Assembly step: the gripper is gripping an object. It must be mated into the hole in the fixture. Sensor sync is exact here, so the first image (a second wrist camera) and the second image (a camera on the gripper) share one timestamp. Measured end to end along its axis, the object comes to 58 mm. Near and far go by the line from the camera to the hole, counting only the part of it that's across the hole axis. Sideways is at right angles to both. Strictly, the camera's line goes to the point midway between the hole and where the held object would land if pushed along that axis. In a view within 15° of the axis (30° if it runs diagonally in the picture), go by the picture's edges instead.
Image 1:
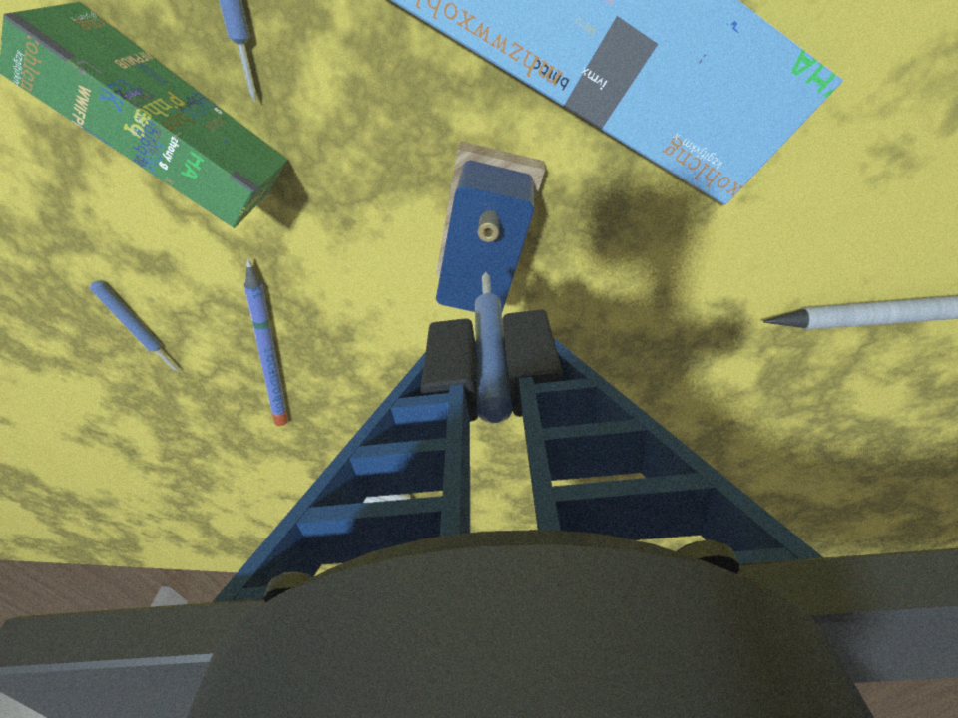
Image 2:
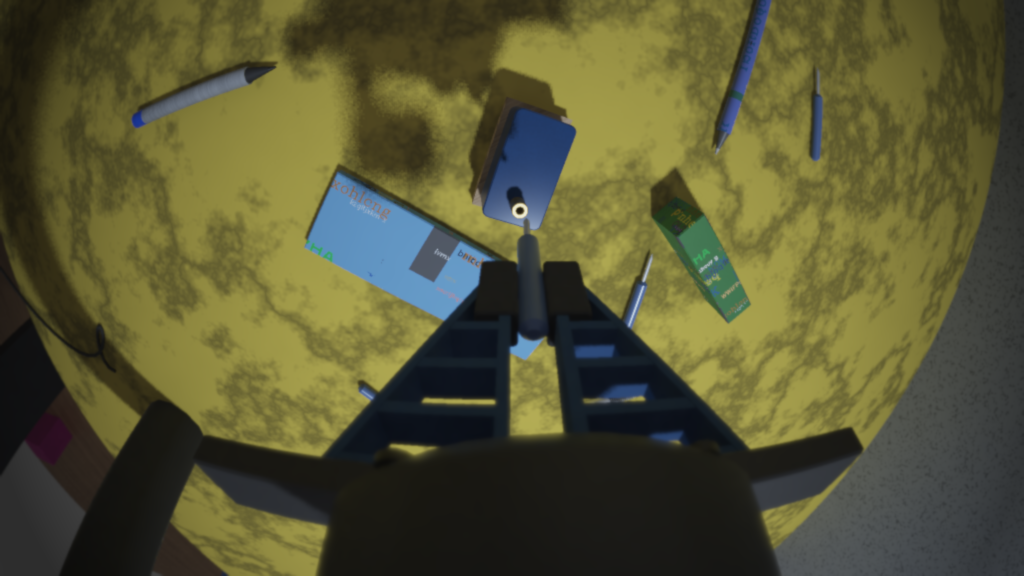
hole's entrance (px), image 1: (487, 233)
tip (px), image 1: (485, 272)
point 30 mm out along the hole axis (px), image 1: (480, 290)
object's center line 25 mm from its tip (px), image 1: (488, 319)
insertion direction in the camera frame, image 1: [0.09, -0.67, 0.74]
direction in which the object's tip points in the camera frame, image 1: [0.00, -0.58, 0.81]
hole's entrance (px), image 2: (520, 210)
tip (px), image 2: (526, 218)
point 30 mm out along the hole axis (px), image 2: (532, 239)
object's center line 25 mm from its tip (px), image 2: (528, 255)
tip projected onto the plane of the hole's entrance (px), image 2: (519, 203)
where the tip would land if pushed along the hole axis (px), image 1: (489, 241)

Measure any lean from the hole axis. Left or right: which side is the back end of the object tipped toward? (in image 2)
Left

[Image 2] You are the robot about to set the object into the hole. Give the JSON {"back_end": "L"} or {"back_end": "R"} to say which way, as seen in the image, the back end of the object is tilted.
{"back_end": "L"}

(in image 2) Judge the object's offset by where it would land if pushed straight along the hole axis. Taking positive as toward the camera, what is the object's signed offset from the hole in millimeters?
+2.6 mm

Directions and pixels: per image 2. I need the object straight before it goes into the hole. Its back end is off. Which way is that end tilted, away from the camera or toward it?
Away from the camera.

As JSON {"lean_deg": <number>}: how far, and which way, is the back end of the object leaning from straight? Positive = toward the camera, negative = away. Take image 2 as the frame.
{"lean_deg": -3.3}
